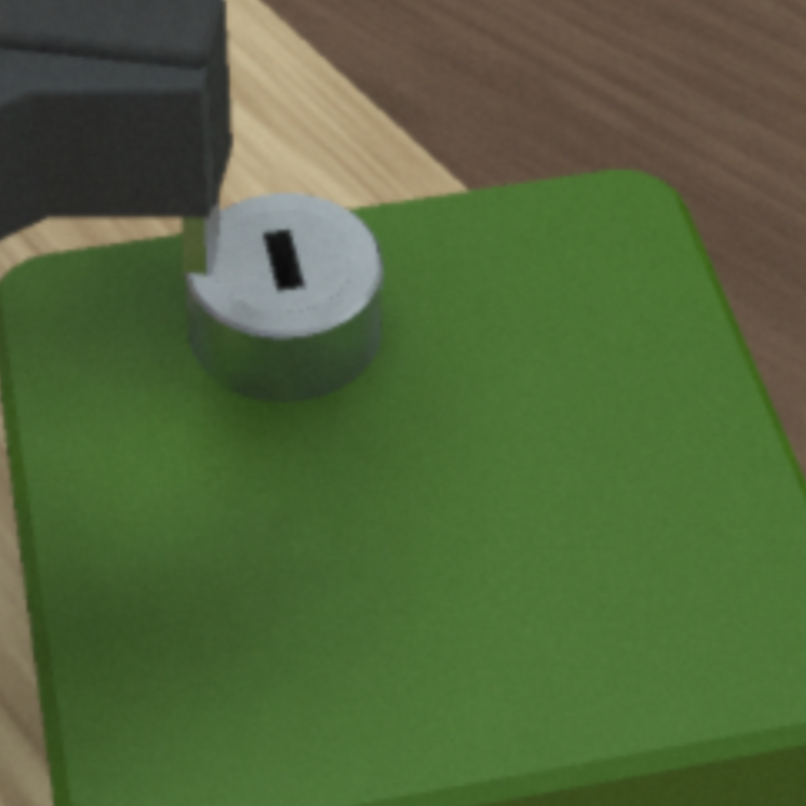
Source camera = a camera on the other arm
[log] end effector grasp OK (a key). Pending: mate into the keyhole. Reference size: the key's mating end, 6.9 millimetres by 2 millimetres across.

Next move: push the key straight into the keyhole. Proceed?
No. Tilt the key's tail end 5° away from the camera, pivoting on its bottom. Turn it 21° counterclockwise, as seen from its tail end. Shift the key 7.2 mm right and 6.9 mm away from the camera. Then guide it straight in.

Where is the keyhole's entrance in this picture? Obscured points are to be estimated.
(283, 260)

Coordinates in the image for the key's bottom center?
(203, 264)

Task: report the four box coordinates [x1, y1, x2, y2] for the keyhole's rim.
[262, 228, 305, 292]

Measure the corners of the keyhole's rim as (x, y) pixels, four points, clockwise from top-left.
(262, 233), (290, 228), (305, 287), (276, 292)

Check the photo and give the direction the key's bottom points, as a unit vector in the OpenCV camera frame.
[-0.02, 0.72, 0.69]

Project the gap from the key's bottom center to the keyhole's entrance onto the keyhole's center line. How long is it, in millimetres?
7.1 mm

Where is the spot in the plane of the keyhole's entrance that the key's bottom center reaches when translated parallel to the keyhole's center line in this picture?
(206, 319)
